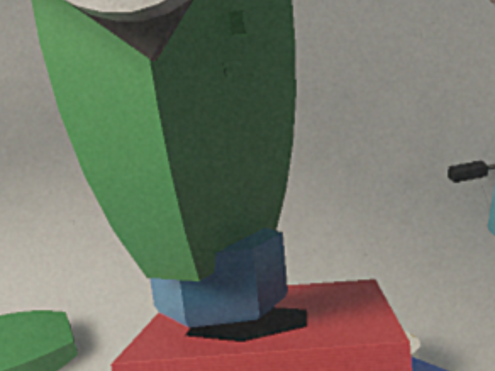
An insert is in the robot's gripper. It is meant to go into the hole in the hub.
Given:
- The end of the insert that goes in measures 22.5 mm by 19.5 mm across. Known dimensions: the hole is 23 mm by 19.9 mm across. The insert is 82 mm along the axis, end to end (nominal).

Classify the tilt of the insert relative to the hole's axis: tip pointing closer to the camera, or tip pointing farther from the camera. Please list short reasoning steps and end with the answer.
If it were straight, the insert would be seen about 77° from end-on
It's seen about 71° from end-on
Its rear end leans 77 - 71 = 6° closer to the camera, so its tip points farther from the camera
So: Farther
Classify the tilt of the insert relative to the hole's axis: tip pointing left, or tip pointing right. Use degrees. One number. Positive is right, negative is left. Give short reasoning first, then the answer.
Tip at [222, 304]
30 mm back along its center line: [200, 122]
If it were straight, that would be at [203, 122]
The difference has a component of 2.6 px left
At about 6.48 px/mm, that's 2.6 / 6.48 = 0.4 mm
Its rear end leans asin(0.4 / 30) = 1° that way, so its tip points right
So: 1
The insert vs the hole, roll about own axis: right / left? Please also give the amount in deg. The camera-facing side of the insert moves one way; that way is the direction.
Left, 22°
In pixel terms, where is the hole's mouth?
[249, 322]
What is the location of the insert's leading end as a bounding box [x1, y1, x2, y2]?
[161, 285, 282, 326]
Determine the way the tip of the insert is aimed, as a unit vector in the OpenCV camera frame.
[0.06, 0.95, 0.30]
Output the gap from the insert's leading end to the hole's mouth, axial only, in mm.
3.4 mm
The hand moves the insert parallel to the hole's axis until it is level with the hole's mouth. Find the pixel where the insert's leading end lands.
[224, 323]
